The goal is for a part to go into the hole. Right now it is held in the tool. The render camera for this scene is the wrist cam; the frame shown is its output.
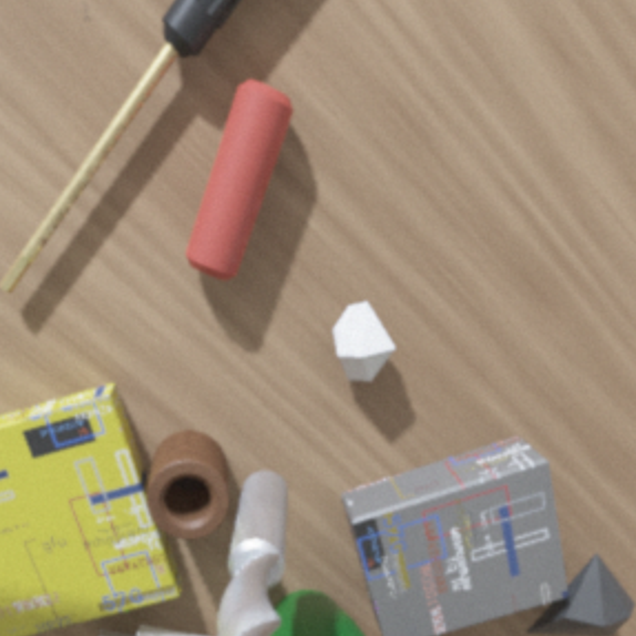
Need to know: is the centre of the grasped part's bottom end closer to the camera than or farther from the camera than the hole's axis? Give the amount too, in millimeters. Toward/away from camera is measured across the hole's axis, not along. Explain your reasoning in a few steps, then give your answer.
Leading end at [265, 491], hole at [188, 501]
Gap along the axis ≈ 1.8 mm
Pushed straight in, it lands at [265, 489]
Its miss has a component of 7.4 px closer to the camera
Scale that way ≈ 3.59 px/mm
Offset = 7.4 / 3.59 = 2.1 mm
Answer: 2.1 mm closer

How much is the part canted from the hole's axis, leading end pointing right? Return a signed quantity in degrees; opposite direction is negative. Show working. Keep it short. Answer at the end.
Leading end at [265, 491]
50 mm back along its center line: [255, 572]
If it were straight, that would be at [280, 571]
The difference has a component of 24.5 px left
At about 4.73 px/mm, that's 24.5 / 4.73 = 5.2 mm
Its rear end leans asin(5.2 / 50) = 6° that way, so its leading end points right
Answer: 6
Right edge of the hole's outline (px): [211, 499]
